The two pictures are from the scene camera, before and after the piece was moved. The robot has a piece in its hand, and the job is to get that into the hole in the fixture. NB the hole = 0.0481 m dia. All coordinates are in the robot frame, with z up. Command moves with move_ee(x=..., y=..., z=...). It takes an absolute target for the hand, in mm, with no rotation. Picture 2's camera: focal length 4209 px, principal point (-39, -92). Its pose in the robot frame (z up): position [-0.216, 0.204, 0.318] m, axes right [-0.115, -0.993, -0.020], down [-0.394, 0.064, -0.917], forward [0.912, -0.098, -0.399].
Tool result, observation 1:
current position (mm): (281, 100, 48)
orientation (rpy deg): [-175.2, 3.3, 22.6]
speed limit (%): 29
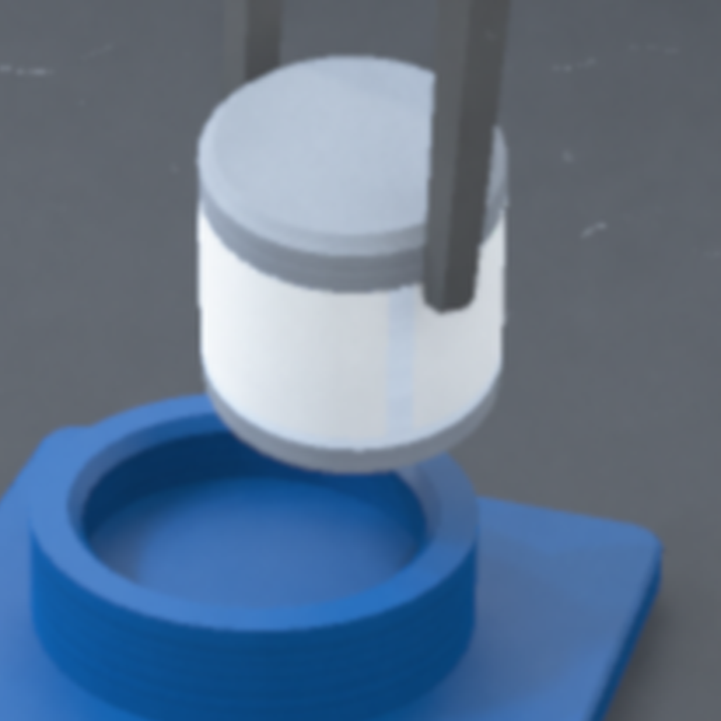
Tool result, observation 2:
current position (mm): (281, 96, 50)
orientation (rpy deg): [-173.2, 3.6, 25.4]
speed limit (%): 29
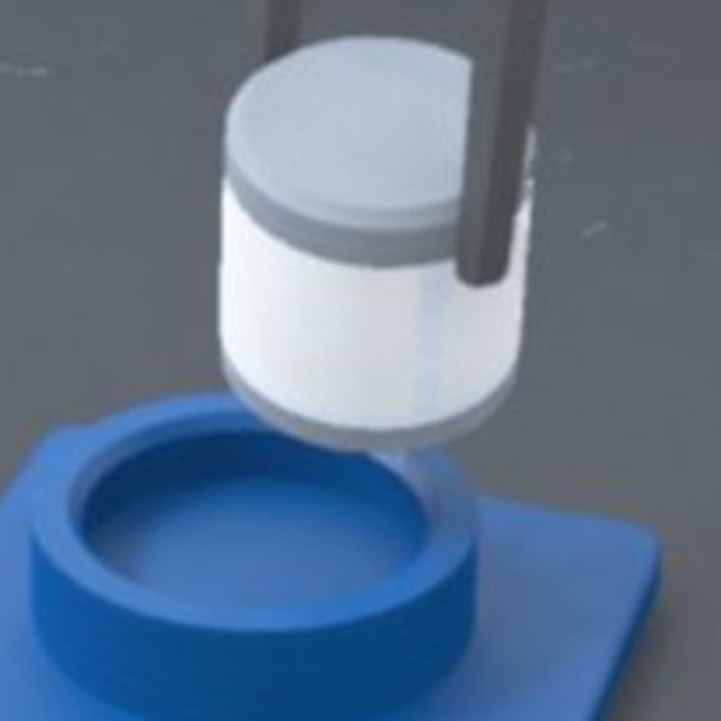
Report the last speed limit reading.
29%

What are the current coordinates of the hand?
(281, 96, 50)
